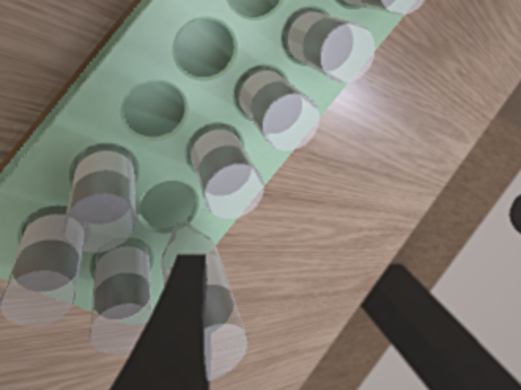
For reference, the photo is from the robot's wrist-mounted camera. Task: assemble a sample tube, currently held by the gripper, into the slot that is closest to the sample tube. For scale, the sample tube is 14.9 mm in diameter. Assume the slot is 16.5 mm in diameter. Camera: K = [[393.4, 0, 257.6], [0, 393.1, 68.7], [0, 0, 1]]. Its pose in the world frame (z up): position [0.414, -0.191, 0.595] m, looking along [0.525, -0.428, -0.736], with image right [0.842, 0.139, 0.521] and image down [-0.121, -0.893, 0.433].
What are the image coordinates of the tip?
(181, 225)
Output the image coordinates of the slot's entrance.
(168, 206)
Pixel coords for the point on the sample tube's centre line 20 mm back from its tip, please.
(194, 276)
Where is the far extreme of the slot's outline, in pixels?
(173, 229)
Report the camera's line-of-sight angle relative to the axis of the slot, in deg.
34.7
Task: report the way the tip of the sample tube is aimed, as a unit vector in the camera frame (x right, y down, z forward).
[-0.33, -0.29, 0.90]
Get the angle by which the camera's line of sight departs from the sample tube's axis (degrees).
39.0
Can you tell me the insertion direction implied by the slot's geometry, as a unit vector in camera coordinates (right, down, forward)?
[-0.31, -0.26, 0.91]
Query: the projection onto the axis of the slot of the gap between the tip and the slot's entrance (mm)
2
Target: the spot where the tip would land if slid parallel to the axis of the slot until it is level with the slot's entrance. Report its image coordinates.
(180, 221)
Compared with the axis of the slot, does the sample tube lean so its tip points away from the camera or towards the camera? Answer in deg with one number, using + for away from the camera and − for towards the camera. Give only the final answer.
-1.6
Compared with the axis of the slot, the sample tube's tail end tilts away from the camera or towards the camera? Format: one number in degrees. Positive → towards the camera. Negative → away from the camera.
-1.6
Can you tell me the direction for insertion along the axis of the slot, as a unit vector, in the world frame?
[0.25, -0.20, -0.95]
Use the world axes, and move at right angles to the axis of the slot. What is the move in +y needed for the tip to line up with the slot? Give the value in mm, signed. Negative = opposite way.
5
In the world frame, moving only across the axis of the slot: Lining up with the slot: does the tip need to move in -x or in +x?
-x
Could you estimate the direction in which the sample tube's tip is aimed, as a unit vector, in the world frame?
[0.23, -0.18, -0.96]
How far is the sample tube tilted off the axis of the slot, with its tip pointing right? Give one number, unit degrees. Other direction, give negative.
-1.2
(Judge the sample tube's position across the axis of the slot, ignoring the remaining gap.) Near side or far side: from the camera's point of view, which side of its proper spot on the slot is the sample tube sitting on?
Far side
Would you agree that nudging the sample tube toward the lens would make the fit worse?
No
